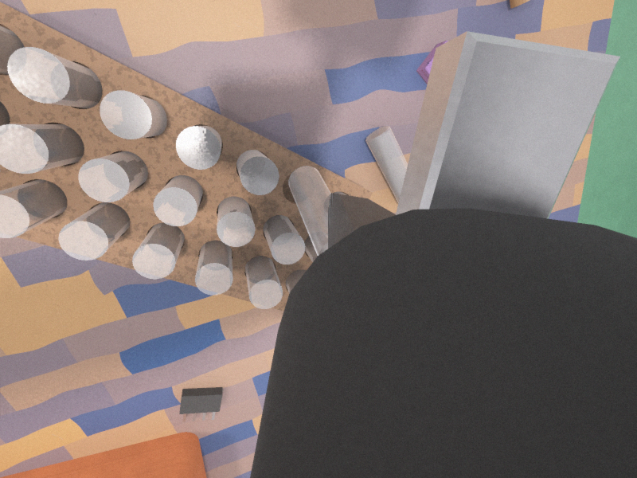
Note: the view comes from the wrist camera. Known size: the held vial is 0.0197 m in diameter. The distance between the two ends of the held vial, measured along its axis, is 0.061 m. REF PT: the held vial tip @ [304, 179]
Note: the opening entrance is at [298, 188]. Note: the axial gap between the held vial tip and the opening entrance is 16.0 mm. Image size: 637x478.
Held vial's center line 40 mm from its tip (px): [324, 222]
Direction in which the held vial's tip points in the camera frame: [-0.30, -0.67, 0.68]
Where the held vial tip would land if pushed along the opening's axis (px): [298, 175]
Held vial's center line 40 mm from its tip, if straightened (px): [323, 193]

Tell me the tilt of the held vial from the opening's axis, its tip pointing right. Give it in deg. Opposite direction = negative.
-2

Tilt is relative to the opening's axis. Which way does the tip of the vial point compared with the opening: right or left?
Left

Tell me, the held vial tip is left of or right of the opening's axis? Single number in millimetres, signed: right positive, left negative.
0

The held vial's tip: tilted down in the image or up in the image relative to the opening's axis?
Up

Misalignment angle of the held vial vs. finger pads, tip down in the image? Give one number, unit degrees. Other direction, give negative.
-18

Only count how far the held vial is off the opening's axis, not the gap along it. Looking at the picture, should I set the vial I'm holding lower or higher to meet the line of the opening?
lower

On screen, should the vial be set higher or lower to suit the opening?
lower
